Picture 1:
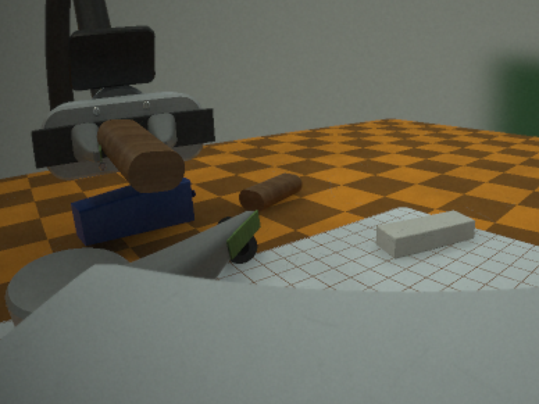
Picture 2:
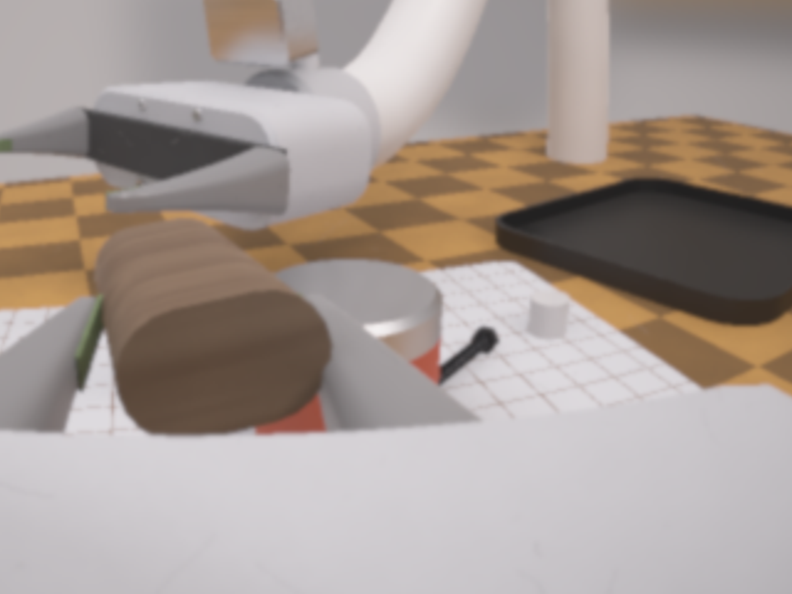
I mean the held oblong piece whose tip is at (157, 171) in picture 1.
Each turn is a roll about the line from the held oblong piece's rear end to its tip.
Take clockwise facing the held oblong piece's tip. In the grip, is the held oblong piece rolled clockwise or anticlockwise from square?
Clockwise
